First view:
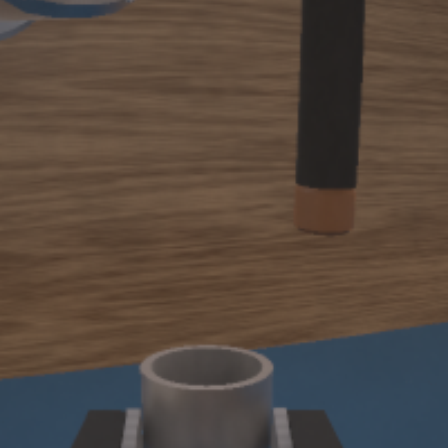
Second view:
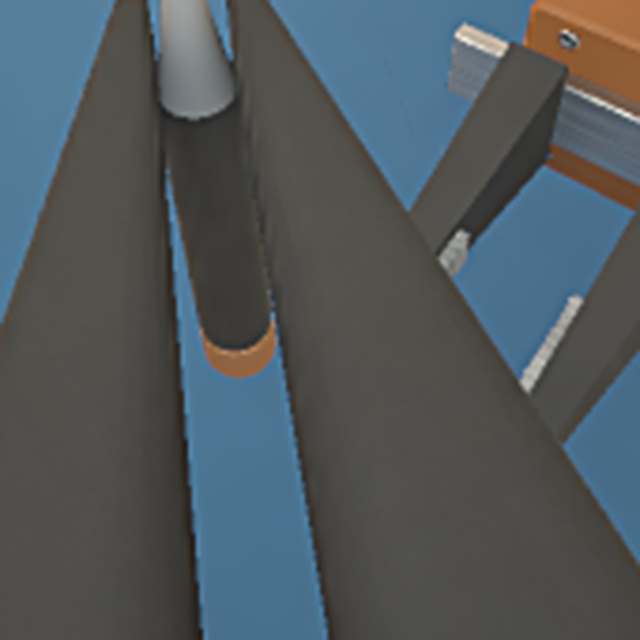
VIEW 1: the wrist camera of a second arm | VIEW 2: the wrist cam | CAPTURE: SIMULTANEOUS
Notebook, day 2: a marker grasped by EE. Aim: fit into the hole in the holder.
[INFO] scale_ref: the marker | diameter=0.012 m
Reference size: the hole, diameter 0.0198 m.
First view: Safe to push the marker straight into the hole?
No. Swing the marker's rear end 6 deg away from the camera, pivoting on its leading end. Move the marker 21.2 mm left and 19.8 mm towards the camera. Then push it straight in.
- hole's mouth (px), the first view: [206, 365]
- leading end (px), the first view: [323, 229]
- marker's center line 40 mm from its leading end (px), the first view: [332, 25]
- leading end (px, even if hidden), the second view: [240, 345]
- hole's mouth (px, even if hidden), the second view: [420, 391]
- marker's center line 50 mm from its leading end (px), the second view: [208, 154]
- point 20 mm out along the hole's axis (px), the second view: [417, 342]
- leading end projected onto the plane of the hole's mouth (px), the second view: [257, 398]
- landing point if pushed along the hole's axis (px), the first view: [319, 335]
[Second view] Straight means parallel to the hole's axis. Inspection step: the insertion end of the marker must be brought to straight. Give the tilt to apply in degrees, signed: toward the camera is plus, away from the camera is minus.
-5°
